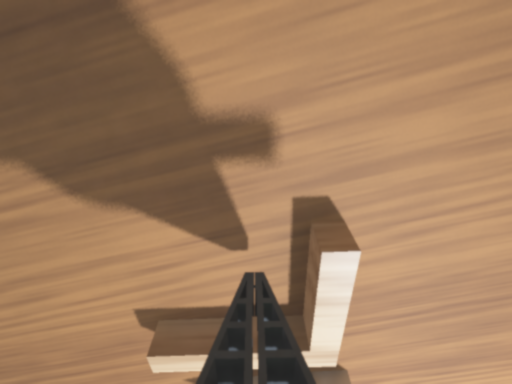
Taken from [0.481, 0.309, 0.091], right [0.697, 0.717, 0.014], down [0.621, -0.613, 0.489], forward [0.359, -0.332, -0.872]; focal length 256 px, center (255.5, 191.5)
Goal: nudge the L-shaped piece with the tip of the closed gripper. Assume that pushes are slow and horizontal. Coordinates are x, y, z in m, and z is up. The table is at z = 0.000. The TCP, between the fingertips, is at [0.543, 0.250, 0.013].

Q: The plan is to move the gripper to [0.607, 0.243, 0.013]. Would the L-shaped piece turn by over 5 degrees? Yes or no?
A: Yes
